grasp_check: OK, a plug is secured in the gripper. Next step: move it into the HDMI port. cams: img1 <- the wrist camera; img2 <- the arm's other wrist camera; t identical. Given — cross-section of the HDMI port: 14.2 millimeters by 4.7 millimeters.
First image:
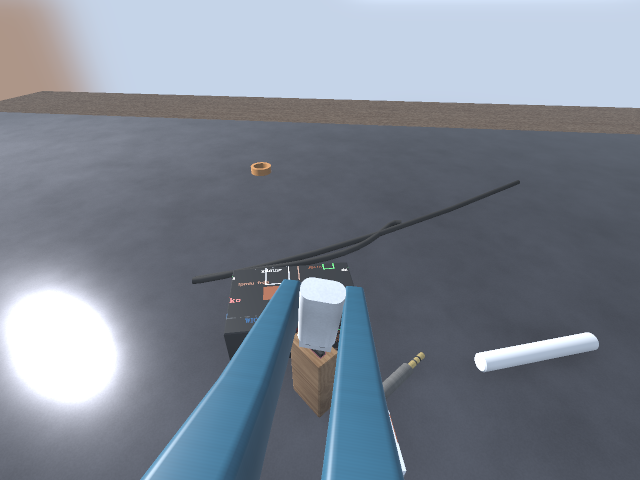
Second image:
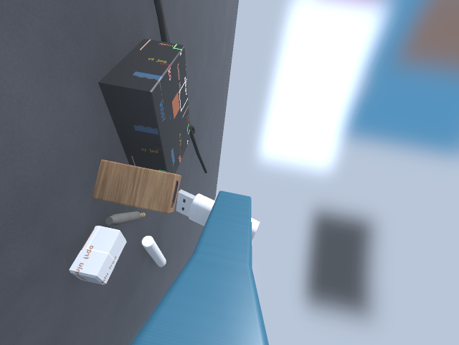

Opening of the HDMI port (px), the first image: (313, 344)
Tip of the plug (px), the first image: (315, 344)
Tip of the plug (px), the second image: (178, 199)
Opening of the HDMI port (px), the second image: (175, 193)
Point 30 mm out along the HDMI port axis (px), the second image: (228, 204)
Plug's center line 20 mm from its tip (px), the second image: (211, 214)
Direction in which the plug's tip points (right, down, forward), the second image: [-0.90, -0.39, 0.18]
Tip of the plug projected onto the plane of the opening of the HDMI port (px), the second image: (173, 198)
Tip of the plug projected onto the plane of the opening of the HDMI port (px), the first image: (315, 349)

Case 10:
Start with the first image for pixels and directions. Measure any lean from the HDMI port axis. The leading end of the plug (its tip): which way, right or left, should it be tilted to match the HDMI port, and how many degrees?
Right, 3°

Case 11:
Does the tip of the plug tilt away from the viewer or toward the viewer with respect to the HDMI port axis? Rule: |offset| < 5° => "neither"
Away

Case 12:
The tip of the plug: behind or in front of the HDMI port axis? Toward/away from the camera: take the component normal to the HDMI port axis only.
In front

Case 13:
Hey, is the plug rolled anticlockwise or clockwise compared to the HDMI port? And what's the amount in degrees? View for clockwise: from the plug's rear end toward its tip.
Anticlockwise, 39°

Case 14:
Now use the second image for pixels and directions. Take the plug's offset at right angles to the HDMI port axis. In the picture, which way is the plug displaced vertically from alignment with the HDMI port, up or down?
Down

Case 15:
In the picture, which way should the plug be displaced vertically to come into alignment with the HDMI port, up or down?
Up
